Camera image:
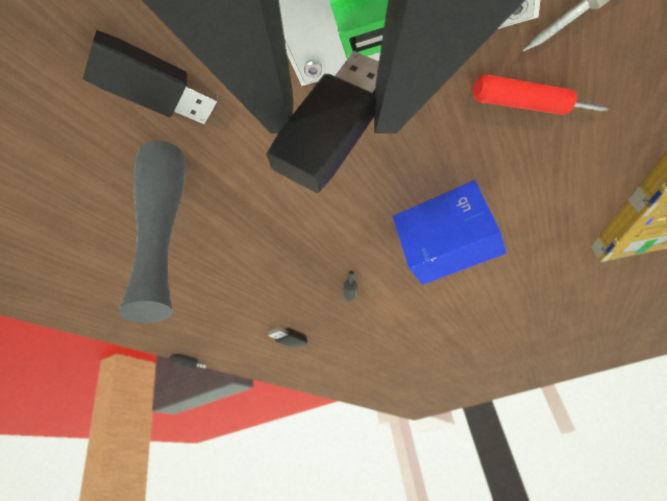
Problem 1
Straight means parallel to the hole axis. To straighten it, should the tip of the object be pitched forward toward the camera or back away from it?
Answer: The tip should be pitched back away from the camera.
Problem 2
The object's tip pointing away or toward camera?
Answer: toward
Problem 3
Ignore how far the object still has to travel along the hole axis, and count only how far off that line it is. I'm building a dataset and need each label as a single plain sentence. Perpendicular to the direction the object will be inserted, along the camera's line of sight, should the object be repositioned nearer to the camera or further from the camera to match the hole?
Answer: It should be repositioned further from the camera.
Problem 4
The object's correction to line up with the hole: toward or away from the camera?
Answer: Away
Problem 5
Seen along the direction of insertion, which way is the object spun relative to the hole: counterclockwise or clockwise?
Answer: It's spun clockwise.
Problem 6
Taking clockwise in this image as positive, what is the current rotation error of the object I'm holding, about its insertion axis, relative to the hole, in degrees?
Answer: +19°
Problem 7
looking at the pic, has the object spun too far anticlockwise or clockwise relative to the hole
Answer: clockwise
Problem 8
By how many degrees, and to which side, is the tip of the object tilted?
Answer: 32° to the right
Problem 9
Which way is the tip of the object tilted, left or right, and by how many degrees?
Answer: Right, 32 degrees
